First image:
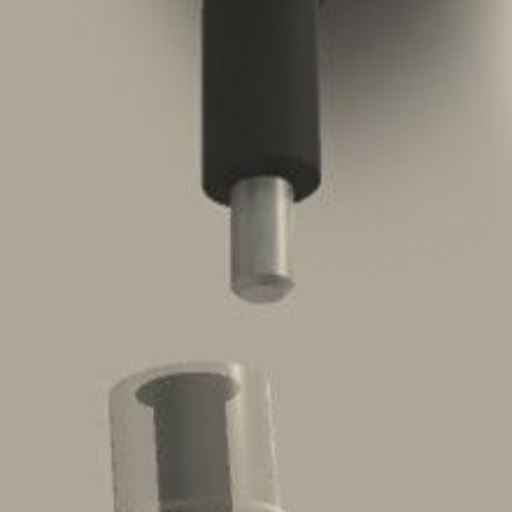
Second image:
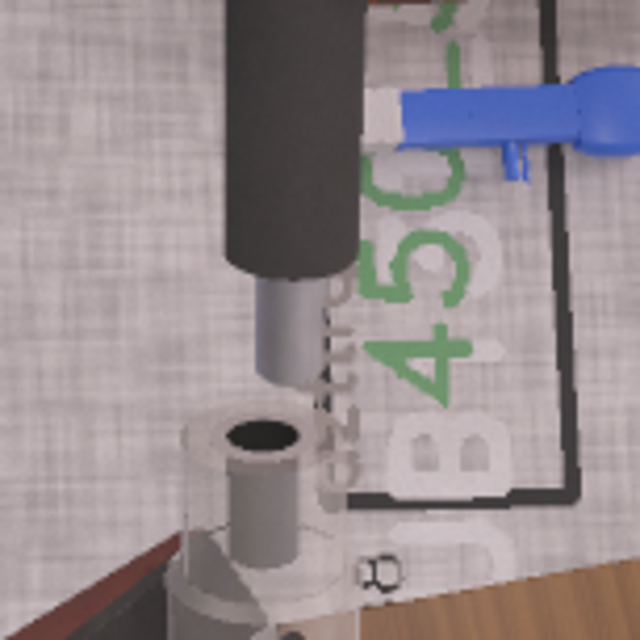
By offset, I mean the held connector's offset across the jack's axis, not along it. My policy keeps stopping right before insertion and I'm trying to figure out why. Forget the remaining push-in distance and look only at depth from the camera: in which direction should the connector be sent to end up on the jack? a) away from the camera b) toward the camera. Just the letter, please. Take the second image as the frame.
a

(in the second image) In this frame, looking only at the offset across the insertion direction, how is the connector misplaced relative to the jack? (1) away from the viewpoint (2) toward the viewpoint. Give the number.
2

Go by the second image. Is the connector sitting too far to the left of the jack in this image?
No

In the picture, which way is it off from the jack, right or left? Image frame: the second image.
right

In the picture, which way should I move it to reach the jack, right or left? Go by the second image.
left

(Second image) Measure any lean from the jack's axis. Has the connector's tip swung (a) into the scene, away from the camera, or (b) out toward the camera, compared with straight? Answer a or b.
a

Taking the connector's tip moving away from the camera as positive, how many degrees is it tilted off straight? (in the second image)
4°

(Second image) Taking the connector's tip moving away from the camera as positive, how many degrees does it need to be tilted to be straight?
-4°
